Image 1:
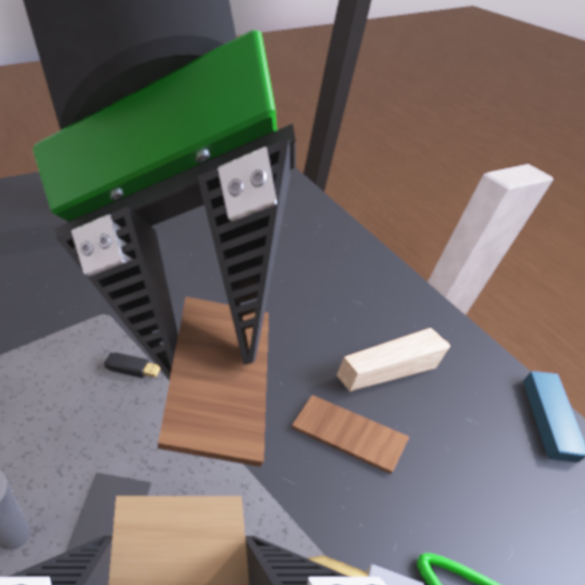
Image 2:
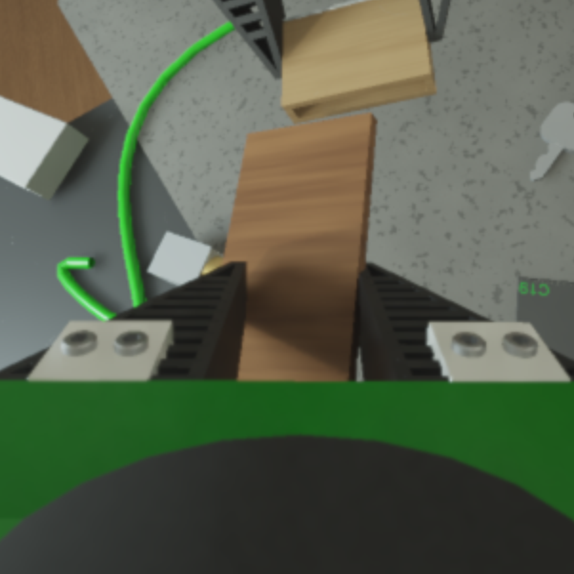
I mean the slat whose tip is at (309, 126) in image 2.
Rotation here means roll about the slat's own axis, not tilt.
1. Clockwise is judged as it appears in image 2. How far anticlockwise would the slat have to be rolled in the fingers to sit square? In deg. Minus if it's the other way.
-29
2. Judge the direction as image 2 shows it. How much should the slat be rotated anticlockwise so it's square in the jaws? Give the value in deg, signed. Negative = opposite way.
-29
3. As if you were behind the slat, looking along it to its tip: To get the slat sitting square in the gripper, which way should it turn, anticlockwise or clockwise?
clockwise
